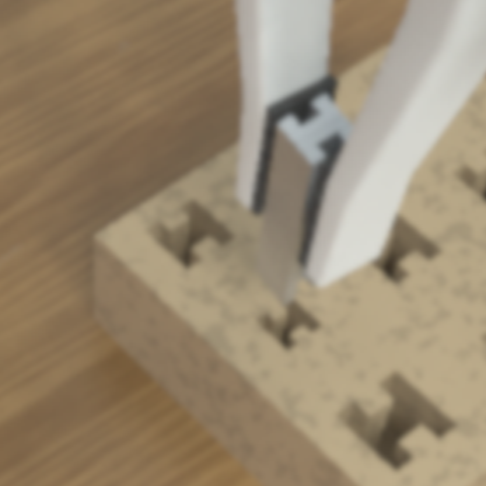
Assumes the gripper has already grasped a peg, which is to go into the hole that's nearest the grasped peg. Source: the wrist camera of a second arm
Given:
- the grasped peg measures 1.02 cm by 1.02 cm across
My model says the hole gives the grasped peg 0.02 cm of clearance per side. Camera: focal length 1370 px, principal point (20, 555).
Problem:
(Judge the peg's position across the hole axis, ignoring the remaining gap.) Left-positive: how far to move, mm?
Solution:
-2.1 mm

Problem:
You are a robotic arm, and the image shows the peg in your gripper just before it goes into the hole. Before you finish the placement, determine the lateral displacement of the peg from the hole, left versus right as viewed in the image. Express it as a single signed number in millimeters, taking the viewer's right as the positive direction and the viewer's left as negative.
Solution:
-2.1 mm

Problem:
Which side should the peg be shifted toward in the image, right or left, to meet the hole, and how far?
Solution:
Right, 2.1 mm

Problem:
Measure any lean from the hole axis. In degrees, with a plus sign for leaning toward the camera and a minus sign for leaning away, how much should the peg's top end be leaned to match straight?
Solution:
-10°

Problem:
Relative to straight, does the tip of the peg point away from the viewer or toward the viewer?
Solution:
away

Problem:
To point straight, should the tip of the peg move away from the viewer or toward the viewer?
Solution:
toward
